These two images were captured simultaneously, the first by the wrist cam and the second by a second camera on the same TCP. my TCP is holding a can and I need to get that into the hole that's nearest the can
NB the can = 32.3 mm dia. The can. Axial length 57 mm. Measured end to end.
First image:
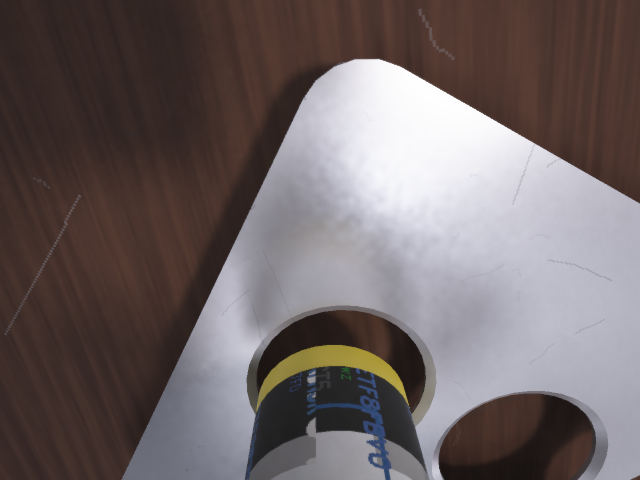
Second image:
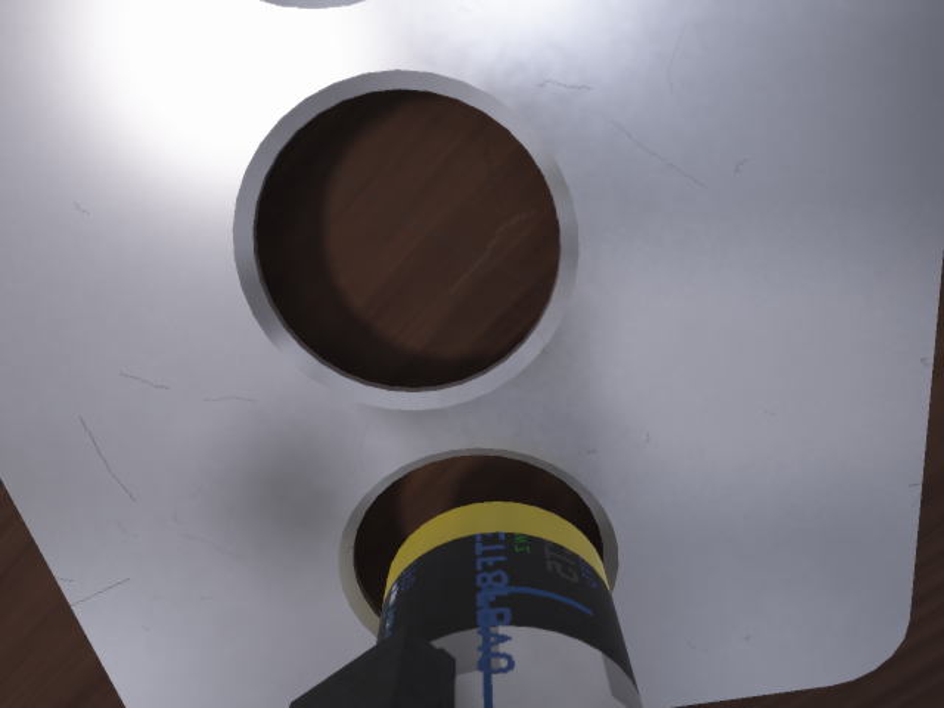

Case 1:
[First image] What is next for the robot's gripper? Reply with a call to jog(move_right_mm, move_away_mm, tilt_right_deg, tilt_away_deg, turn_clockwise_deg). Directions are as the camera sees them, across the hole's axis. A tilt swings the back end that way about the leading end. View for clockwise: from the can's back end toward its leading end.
jog(2.3, -1.4, 0, 0, 0)
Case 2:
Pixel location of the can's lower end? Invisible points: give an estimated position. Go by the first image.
(331, 399)
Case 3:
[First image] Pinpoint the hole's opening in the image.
(341, 387)
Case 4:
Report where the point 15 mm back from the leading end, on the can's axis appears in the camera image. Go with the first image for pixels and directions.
(334, 456)
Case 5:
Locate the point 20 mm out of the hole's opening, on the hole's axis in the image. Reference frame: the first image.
(347, 463)
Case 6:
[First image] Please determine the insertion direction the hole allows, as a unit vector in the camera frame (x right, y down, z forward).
[-0.01, -0.38, 0.93]
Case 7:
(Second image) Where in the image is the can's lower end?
(495, 584)
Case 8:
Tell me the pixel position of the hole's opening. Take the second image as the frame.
(478, 569)
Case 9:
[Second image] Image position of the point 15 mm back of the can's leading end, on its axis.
(500, 667)
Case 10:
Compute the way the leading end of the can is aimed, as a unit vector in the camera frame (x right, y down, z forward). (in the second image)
[0.00, -0.37, 0.93]
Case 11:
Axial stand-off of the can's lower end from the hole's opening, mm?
2.2 mm
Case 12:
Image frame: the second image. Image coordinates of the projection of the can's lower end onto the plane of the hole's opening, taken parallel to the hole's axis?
(495, 573)
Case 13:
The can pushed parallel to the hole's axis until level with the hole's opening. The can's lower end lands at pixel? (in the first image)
(331, 392)
